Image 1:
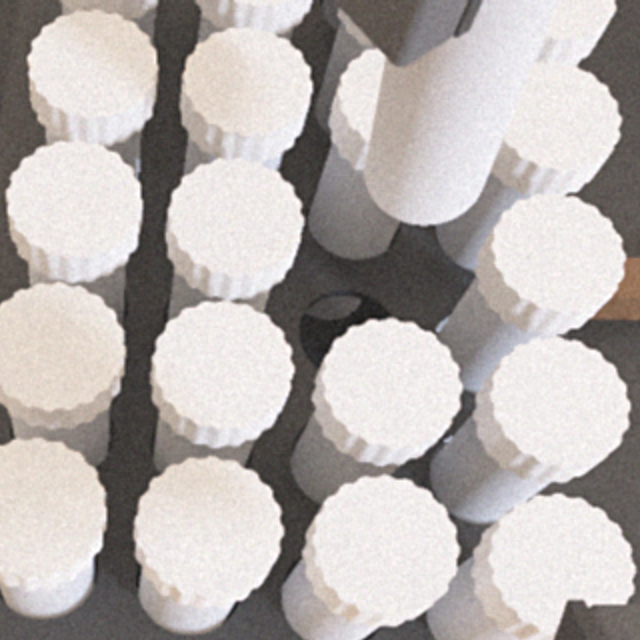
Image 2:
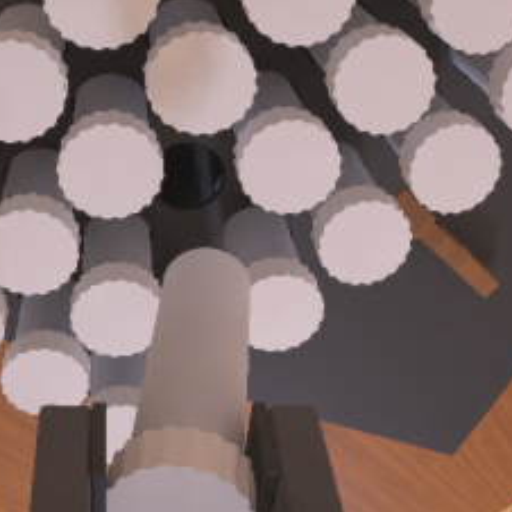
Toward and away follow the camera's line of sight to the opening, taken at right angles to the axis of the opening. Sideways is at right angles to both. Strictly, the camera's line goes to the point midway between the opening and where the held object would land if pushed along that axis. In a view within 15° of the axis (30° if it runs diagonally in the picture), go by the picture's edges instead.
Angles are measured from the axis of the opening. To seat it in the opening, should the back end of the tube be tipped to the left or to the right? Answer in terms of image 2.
right

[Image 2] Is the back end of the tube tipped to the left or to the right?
left

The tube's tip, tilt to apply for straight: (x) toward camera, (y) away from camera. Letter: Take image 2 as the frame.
x

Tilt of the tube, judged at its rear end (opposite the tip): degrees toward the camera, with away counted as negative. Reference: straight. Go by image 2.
3.3°

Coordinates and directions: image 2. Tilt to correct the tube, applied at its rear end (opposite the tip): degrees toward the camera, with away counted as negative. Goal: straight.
-3.3°
